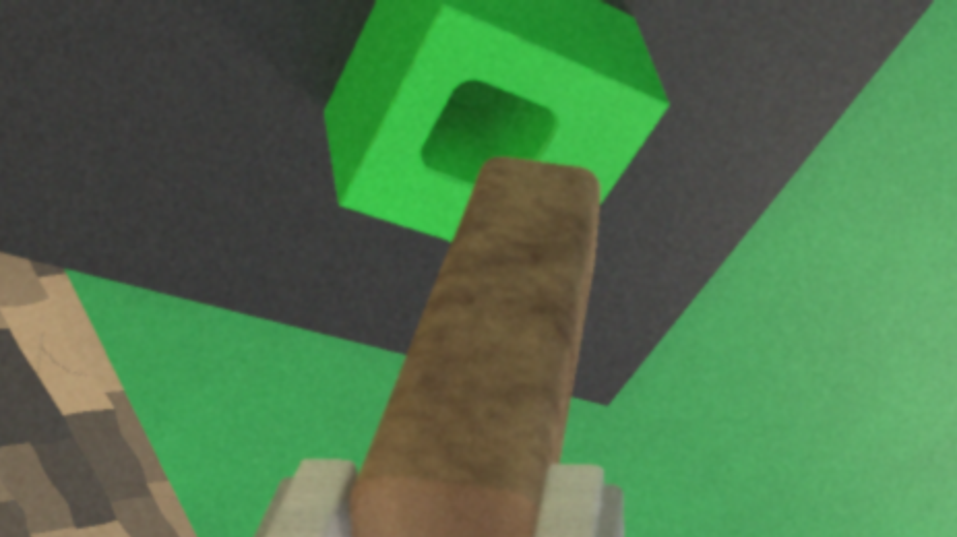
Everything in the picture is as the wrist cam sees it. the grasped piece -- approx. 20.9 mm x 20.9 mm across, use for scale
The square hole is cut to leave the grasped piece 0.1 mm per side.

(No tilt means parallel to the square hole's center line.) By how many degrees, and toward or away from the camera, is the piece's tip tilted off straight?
21 degrees, away from the camera.
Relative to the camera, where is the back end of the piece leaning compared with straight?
Toward the camera
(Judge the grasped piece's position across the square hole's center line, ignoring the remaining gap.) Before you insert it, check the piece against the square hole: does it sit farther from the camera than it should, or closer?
Closer
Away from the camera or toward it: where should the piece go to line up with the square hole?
Away from it
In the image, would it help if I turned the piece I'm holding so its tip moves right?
No
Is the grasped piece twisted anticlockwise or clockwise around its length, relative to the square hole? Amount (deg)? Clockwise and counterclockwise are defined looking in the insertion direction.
anticlockwise, 25°
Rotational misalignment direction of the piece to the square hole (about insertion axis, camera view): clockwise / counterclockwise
counterclockwise
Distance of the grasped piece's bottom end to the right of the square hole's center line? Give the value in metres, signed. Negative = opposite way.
0.005
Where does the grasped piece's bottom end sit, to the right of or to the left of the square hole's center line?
right
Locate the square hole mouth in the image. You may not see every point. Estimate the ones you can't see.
(488, 140)
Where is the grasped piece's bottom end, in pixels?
(538, 217)
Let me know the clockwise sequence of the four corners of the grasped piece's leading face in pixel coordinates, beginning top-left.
(486, 157), (597, 172), (588, 273), (483, 260)
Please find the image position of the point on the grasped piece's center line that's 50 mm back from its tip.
(500, 357)
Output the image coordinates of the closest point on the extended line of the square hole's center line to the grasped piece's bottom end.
(515, 241)
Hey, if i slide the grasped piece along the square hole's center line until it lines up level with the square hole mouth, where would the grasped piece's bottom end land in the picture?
(509, 117)
